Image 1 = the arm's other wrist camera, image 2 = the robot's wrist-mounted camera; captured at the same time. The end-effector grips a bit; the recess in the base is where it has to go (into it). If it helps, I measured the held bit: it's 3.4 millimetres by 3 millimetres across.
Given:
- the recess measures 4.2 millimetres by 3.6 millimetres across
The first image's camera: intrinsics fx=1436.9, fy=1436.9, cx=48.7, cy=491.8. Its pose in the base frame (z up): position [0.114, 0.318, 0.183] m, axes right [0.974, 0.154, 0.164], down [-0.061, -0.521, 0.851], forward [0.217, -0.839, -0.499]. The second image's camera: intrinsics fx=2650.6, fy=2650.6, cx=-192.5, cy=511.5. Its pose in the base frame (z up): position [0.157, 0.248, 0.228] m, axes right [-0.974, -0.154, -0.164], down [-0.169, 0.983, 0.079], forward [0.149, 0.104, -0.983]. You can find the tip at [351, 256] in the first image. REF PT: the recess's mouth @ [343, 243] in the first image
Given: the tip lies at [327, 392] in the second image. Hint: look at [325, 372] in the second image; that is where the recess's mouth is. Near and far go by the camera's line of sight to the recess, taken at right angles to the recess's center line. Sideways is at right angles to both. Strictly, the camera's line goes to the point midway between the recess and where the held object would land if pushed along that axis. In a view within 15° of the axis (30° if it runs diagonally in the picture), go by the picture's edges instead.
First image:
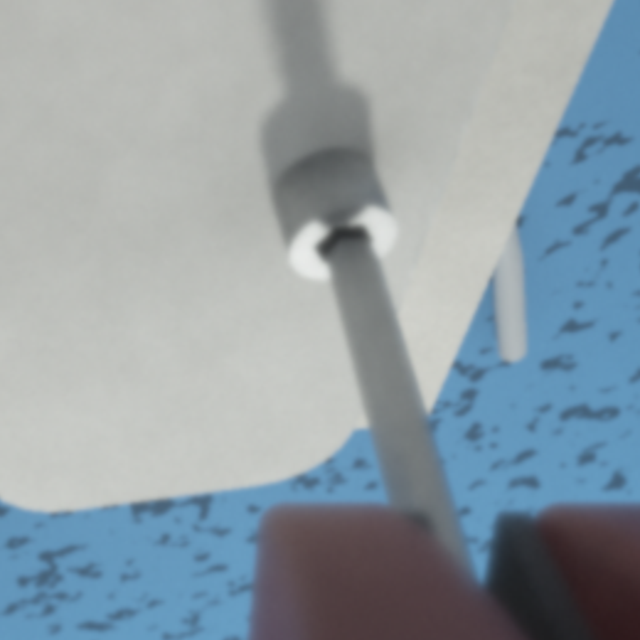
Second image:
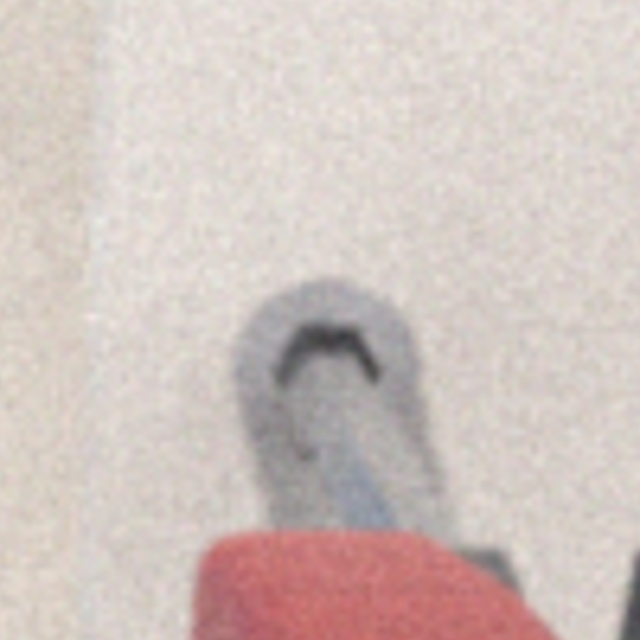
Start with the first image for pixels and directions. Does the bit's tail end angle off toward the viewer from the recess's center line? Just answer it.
yes
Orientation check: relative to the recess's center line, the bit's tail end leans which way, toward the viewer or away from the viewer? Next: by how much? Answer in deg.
20 degrees toward
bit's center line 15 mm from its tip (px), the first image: [392, 401]
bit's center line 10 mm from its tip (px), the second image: [381, 490]
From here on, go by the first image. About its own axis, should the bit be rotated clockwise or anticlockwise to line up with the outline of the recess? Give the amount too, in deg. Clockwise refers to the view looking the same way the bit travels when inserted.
0 degrees
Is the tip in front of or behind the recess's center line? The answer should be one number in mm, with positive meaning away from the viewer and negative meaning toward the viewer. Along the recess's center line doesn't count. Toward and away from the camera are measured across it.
-1
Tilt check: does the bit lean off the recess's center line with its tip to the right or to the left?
right
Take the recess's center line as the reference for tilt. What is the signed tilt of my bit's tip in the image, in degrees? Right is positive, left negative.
2°
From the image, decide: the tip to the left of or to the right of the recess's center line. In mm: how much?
0 mm
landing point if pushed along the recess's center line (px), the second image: [326, 390]
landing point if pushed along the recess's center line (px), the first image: [344, 236]
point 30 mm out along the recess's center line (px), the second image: [357, 402]
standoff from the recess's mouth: 2 mm
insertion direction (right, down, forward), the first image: [-0.16, -0.85, 0.50]
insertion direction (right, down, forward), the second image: [0.16, -0.08, 0.98]
